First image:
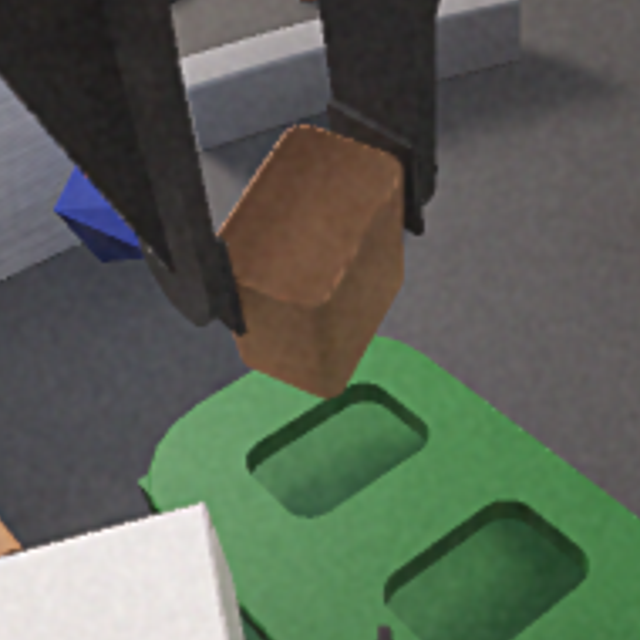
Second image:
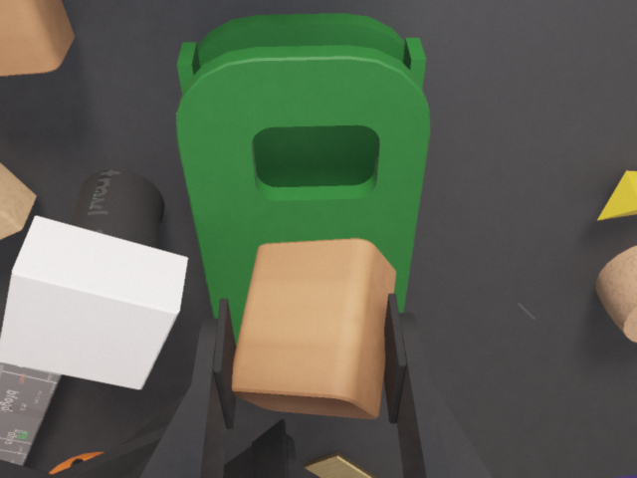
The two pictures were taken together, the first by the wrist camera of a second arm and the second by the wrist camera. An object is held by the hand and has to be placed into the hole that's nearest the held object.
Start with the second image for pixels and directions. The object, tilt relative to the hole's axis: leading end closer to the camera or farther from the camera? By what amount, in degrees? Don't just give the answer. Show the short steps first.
If it were straight, the object would be seen about 47° from end-on
It's seen about 67° from end-on
Its back end leans 67 - 47 = 20° farther from the camera, so its leading end points closer to the camera
=> 20 deg closer
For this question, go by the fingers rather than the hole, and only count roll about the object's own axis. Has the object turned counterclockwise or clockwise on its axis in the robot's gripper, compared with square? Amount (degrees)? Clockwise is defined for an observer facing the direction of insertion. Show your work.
Across its leading end, its midline runs from [275, 261] to [383, 256]
Square in the fingers, that would run from [268, 250] to [387, 268]
So it's rolled about 26° counterclockwise
=> 26 deg counterclockwise
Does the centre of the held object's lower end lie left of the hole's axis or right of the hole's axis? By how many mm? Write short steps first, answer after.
Leading end at [327, 259], hole at [316, 164]
Gap along the axis ≈ 28.2 mm
Pushed straight in, it lands at [322, 168]
Its miss has a component of 5.8 px right
Scale that way ≈ 4.43 px/mm
Offset = 5.8 / 4.43 = 1.3 mm
=> 1.3 mm right
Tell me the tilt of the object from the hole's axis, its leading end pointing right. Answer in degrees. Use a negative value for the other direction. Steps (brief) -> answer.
Leading end at [327, 259]
20 mm back along its center line: [310, 359]
If it were straight, that would be at [332, 344]
The difference has a component of 23.1 px left
At about 5.66 px/mm, that's 23.1 / 5.66 = 4.1 mm
Its back end leans asin(4.1 / 20) = 12° that way, so its leading end points right
=> 12
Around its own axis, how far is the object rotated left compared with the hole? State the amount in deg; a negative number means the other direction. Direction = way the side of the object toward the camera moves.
24
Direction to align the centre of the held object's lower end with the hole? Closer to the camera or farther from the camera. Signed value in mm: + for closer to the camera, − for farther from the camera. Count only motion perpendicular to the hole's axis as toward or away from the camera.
1.0
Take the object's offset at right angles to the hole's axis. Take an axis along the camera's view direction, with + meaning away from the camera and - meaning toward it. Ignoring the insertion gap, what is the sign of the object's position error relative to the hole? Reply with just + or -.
+
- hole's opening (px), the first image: [337, 446]
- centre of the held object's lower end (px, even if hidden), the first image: [322, 314]
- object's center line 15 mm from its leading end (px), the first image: [314, 263]
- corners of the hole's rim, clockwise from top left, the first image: [233, 457], [365, 374], [442, 435], [305, 528]
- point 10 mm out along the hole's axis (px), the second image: [317, 194]
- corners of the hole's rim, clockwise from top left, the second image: [249, 127], [381, 124], [375, 198], [257, 201]
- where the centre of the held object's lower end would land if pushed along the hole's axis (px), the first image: [347, 445]
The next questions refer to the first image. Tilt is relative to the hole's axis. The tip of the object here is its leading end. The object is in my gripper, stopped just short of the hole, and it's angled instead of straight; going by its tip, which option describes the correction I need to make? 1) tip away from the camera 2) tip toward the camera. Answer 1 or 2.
2
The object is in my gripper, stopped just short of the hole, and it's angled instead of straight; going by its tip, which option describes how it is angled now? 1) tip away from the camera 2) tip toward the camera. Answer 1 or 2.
1
